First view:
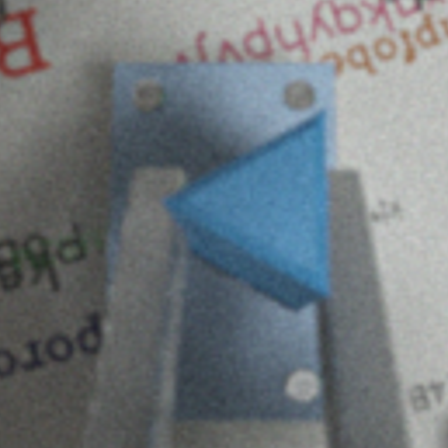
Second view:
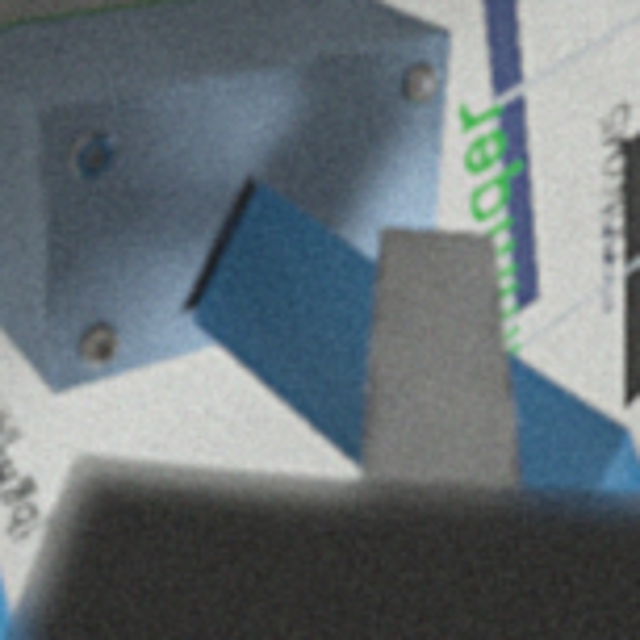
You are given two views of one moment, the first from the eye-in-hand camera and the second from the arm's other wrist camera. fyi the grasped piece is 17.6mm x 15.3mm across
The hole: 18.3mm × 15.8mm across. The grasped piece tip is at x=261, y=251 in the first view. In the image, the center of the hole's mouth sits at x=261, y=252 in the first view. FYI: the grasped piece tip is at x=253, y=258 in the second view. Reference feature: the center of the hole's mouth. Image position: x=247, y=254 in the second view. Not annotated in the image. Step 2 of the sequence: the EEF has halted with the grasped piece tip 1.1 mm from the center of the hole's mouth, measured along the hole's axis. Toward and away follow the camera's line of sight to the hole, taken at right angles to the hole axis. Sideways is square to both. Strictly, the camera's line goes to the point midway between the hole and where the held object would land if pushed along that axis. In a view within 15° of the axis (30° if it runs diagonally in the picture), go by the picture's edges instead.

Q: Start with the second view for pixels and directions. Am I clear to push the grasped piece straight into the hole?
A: Yes. It's lined up and straight, so slide it straight in.
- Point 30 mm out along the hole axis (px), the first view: x=265, y=230
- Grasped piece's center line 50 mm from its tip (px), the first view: x=270, y=208
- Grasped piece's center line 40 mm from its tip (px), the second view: x=489, y=437
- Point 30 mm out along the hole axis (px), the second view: x=414, y=379
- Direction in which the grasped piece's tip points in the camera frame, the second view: [-0.63, -0.28, 0.72]
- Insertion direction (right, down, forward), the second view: [-0.64, -0.28, 0.72]
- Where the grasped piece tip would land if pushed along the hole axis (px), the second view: x=248, y=254
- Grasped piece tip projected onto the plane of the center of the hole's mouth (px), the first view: x=261, y=252

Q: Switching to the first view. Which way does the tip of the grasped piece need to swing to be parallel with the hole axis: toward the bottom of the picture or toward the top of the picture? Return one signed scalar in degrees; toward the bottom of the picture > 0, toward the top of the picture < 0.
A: 0
